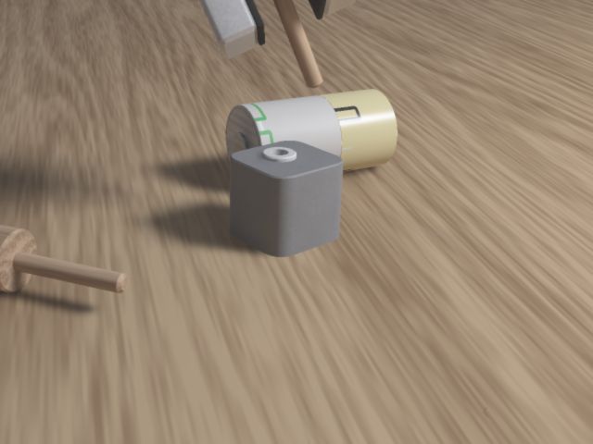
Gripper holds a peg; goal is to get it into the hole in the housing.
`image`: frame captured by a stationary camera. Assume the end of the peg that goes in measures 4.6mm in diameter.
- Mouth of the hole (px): (279, 152)
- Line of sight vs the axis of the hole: 71 deg

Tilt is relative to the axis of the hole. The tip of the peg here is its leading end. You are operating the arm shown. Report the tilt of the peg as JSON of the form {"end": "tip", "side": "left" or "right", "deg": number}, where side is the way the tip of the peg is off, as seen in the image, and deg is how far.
{"end": "tip", "side": "right", "deg": 23}

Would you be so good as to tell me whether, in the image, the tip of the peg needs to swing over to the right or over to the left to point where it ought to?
It needs to swing 23° over to the left.
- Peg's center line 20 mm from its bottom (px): (289, 16)

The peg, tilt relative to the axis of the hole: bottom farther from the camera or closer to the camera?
Farther

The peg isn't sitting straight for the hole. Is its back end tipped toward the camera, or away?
Toward
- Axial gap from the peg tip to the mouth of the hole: 17 mm
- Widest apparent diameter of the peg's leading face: 11 px
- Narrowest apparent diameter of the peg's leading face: 4 px
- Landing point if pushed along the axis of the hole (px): (313, 144)
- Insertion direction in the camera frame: [-0.03, 0.92, 0.40]

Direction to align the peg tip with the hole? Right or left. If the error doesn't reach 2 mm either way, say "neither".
Left

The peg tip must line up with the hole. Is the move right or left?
Left
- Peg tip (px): (315, 85)

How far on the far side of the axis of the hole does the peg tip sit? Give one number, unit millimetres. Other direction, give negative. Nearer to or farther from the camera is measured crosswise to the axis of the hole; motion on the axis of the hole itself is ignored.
+7

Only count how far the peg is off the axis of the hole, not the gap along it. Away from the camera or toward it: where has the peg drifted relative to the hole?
Away from it
